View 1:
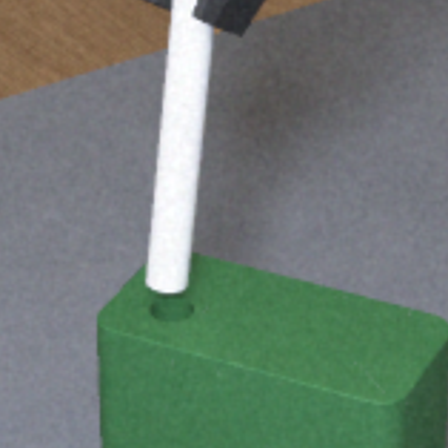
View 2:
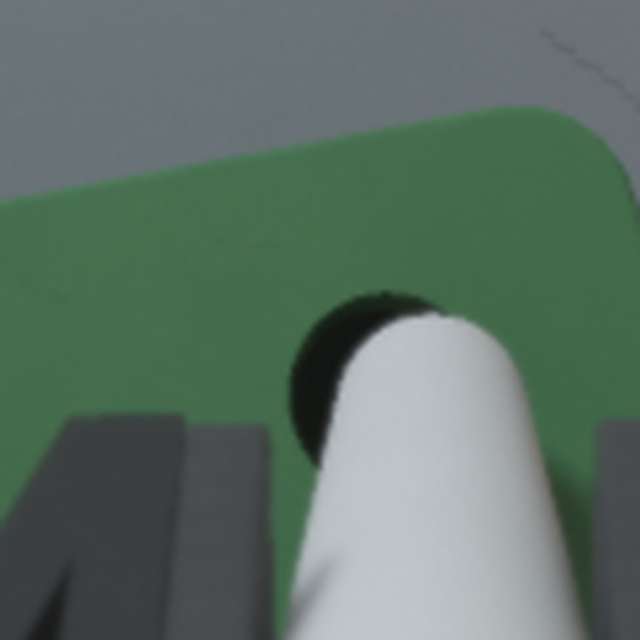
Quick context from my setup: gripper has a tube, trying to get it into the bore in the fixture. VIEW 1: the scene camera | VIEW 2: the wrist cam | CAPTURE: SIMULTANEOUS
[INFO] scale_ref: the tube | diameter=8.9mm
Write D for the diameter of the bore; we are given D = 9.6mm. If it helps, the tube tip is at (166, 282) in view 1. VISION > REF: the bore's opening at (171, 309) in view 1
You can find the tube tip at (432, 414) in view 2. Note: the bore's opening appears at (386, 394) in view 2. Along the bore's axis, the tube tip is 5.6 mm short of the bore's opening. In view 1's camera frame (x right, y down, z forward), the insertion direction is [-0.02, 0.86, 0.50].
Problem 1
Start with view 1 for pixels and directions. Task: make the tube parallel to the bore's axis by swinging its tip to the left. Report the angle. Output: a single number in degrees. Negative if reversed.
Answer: -6.0
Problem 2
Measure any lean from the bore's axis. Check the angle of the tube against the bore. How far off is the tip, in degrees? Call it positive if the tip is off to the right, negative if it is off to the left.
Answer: -6.0°
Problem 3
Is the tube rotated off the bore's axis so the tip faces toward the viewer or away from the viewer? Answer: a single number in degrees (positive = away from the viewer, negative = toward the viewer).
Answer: -4.8
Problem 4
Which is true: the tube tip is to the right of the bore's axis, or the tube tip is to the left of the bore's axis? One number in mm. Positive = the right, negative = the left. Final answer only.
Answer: -1
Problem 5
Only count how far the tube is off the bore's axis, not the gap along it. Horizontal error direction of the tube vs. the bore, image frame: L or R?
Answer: L
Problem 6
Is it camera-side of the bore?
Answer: No.
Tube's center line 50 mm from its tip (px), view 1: (188, 64)
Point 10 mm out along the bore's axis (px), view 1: (171, 269)
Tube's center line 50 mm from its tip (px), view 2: (434, 612)
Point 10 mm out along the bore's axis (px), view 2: (390, 390)
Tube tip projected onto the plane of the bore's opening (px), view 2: (428, 415)
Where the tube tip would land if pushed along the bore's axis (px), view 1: (167, 304)
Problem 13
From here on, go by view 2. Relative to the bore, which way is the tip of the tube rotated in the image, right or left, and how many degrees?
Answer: Right, 1.7 degrees
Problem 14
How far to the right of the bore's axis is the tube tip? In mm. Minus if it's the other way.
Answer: 2
